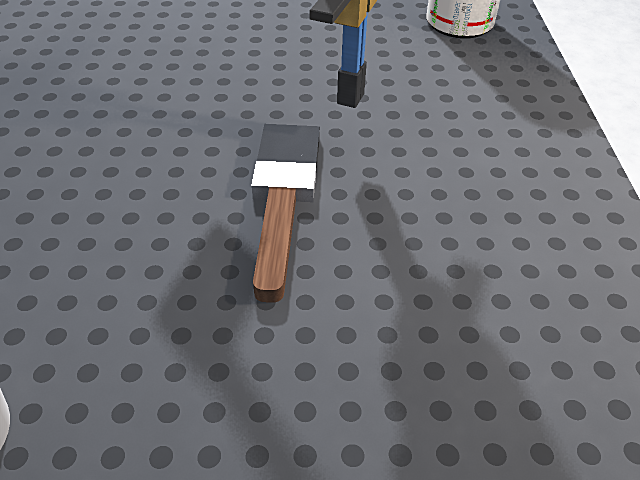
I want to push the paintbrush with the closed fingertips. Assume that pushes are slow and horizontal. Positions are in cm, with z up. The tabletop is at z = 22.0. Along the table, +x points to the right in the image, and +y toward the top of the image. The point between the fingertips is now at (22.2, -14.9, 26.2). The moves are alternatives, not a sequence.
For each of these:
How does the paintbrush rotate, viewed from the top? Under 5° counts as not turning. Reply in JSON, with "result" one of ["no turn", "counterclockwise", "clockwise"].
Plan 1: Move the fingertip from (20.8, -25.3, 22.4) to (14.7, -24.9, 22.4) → {"result": "clockwise"}
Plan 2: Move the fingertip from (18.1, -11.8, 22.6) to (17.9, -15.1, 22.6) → {"result": "no turn"}
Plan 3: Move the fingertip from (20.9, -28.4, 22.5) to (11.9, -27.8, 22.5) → {"result": "clockwise"}
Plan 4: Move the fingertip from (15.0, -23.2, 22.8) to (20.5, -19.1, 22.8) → {"result": "counterclockwise"}
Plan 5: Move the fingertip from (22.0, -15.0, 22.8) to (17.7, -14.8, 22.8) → {"result": "counterclockwise"}
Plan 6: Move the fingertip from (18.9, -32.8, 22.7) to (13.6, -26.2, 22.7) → {"result": "clockwise"}
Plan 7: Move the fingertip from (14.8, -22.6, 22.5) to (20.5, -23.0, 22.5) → {"result": "counterclockwise"}
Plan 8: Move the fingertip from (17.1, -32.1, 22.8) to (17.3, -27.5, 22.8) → {"result": "no turn"}
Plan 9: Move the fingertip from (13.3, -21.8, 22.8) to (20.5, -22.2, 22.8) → {"result": "counterclockwise"}
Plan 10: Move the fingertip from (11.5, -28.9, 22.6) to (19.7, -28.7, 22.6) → {"result": "counterclockwise"}
